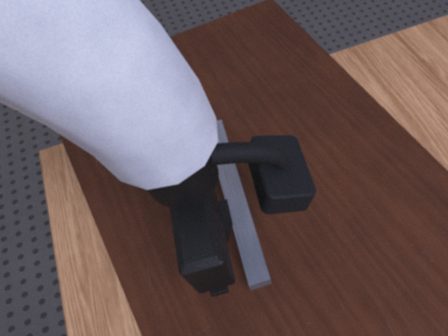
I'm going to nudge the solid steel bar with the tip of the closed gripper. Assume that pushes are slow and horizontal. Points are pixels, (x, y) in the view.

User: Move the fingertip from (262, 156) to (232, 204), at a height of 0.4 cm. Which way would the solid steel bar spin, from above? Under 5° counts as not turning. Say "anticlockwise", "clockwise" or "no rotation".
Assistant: no rotation
